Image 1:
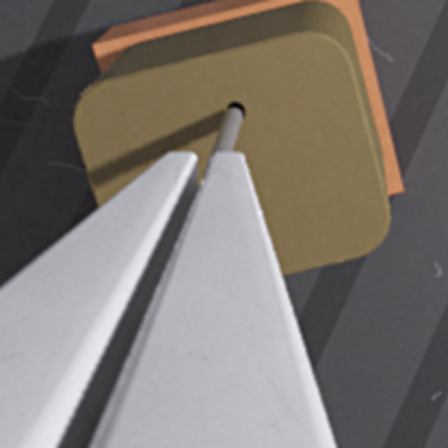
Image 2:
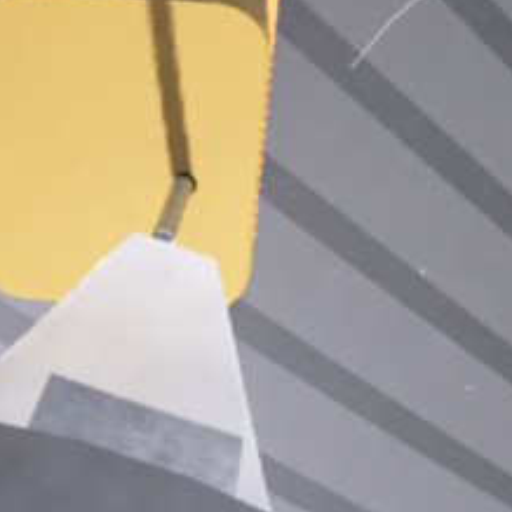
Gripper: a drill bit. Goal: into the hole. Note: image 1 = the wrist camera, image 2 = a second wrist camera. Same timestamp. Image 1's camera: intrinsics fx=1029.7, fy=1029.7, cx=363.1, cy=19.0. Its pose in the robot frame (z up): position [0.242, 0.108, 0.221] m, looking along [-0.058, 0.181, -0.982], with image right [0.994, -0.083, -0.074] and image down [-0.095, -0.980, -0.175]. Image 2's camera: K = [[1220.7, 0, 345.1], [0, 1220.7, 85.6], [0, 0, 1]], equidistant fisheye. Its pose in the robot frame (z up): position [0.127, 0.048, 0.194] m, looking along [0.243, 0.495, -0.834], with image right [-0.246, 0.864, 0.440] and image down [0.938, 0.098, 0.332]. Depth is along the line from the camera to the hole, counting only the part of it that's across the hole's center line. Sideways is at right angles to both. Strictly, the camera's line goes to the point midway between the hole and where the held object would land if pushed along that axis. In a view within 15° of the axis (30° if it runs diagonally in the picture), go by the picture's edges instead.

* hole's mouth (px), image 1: (234, 111)
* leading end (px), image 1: (233, 115)
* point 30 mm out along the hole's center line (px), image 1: (216, 159)
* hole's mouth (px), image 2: (184, 183)
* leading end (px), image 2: (182, 185)
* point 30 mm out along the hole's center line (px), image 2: (176, 261)
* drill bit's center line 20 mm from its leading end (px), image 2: (166, 230)
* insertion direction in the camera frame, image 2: [-0.08, -0.32, 0.94]
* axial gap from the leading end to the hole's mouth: 1.3 mm
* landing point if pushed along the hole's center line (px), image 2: (182, 182)
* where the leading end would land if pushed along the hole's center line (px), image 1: (234, 114)
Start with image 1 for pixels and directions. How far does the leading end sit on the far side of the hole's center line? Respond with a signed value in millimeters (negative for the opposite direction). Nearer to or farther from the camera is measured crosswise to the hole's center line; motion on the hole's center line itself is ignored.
0.5
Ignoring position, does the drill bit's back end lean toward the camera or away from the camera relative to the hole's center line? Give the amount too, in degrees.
away, 5 deg
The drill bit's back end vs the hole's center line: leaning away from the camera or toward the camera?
away
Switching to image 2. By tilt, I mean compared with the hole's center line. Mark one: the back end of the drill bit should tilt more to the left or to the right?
right
